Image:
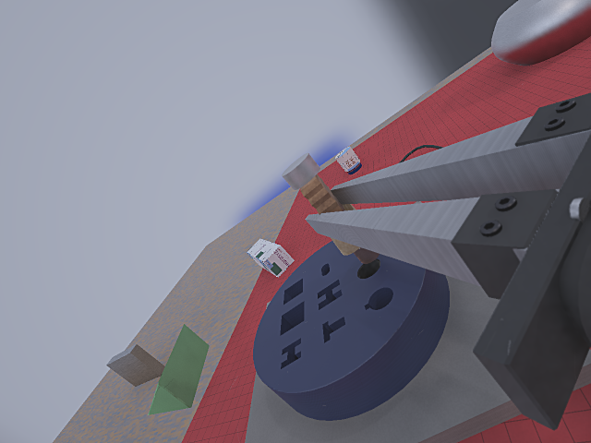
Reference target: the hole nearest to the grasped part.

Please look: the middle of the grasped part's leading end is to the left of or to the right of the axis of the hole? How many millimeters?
right, 5.8 mm
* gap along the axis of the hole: 4.8 mm
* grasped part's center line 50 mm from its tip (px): (319, 194)
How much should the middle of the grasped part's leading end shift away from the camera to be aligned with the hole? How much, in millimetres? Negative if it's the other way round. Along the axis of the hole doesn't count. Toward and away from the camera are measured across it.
-2.0
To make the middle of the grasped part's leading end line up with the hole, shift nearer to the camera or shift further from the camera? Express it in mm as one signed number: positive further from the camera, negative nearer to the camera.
-2.0
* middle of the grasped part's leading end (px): (370, 255)
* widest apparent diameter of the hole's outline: 25 px
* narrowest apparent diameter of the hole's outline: 13 px
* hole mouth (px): (368, 268)
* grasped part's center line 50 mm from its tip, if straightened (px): (320, 193)
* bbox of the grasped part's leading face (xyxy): [361, 247, 380, 263]
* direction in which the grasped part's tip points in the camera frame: [0.64, 0.72, 0.29]
